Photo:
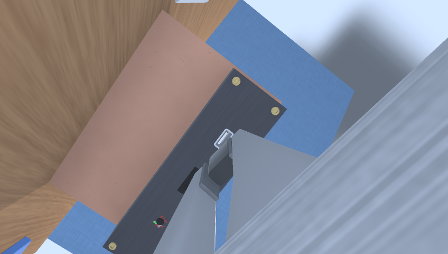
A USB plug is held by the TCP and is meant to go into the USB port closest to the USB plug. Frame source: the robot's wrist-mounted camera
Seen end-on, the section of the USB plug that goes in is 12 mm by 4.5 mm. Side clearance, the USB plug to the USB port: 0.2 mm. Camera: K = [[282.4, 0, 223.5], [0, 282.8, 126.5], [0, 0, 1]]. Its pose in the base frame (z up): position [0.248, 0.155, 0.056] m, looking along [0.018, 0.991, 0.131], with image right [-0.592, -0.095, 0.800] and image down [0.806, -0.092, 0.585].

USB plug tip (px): (224, 147)
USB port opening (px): (223, 139)
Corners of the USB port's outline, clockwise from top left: (226, 129), (232, 134), (221, 148), (215, 144)
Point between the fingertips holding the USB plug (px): (223, 157)
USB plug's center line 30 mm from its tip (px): (225, 165)
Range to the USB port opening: 18.5 cm
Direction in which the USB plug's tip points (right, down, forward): [0.00, -0.22, 0.98]
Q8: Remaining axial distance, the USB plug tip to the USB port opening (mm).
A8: Hard to tell from this far: roughly 14 to 33 mm. A closer look would help.
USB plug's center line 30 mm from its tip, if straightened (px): (225, 165)
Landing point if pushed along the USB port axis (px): (224, 138)
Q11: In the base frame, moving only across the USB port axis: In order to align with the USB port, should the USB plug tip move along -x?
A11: No
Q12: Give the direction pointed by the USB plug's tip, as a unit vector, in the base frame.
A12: [-0.16, 0.99, 0.00]
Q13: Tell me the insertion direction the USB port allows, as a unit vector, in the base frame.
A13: [-0.16, 0.99, 0.00]
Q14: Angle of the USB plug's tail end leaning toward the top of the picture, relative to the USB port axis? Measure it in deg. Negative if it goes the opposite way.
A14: 0
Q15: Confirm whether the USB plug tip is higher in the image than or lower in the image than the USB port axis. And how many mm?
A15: Higher, 0.9 mm
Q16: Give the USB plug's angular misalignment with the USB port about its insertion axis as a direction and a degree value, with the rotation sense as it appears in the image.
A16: clockwise 7 deg
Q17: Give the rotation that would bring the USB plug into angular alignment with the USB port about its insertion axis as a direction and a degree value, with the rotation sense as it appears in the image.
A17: anticlockwise 7 deg
